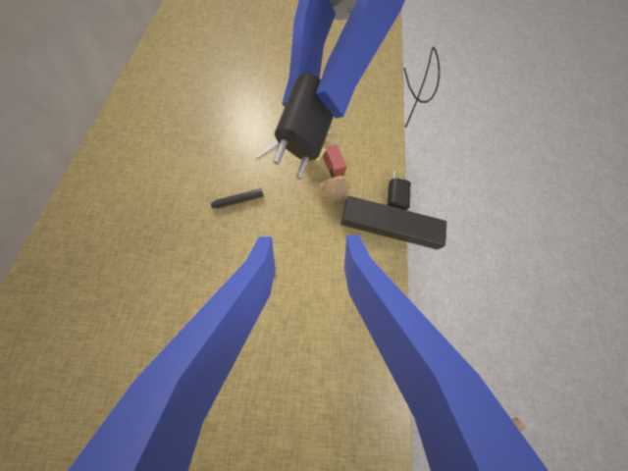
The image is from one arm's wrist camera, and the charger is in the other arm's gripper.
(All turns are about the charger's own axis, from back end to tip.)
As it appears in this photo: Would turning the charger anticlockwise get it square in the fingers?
No

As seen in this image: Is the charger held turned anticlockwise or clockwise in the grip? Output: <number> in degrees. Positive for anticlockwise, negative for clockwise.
13

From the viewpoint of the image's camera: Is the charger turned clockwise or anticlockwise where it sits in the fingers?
Anticlockwise
